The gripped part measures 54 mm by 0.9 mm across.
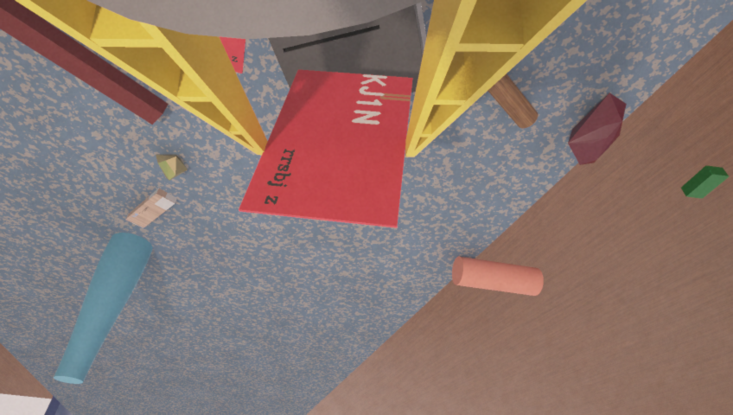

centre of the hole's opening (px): [330, 39]
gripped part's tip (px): [354, 74]
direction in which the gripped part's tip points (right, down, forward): [0.13, -0.77, 0.63]
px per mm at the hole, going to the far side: 1.8
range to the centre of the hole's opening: 23.9 cm
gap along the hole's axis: 41 mm
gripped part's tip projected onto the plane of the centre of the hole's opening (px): [360, 38]
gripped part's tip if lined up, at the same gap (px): [319, 75]
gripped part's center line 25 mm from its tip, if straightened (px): [350, 102]

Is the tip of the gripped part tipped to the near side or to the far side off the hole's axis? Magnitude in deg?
7° to the near side

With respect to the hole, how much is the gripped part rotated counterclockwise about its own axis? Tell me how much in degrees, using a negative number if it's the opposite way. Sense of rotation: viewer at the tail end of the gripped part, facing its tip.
-15

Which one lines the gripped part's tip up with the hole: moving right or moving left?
left

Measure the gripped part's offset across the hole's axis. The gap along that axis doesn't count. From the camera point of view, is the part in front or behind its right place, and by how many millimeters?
In front, 5 mm

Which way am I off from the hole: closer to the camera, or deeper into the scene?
Closer to the camera.

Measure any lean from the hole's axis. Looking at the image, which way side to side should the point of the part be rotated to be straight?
Left
